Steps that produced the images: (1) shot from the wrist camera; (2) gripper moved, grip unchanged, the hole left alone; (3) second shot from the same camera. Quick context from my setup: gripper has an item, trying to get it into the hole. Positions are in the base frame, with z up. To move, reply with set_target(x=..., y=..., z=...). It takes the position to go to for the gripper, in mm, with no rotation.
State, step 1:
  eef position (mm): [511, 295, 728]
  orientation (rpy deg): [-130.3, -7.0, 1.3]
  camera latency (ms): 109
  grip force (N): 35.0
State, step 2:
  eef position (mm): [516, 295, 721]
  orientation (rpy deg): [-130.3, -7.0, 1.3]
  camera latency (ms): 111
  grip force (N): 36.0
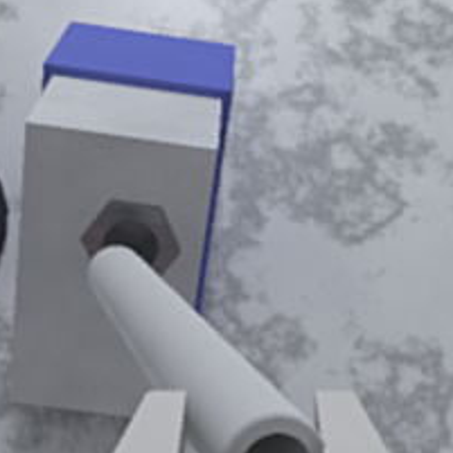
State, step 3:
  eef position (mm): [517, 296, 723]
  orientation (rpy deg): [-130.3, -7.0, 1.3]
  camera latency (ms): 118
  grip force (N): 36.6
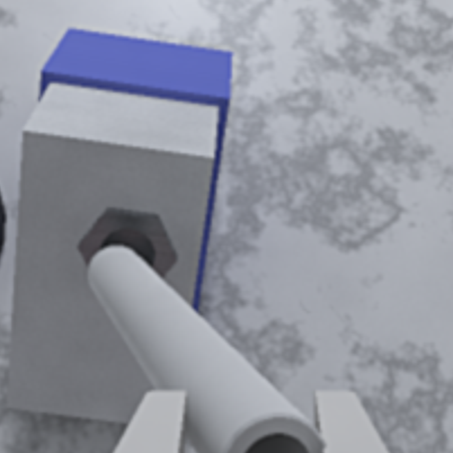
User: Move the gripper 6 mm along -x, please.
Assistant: set_target(x=511, y=296, z=723)
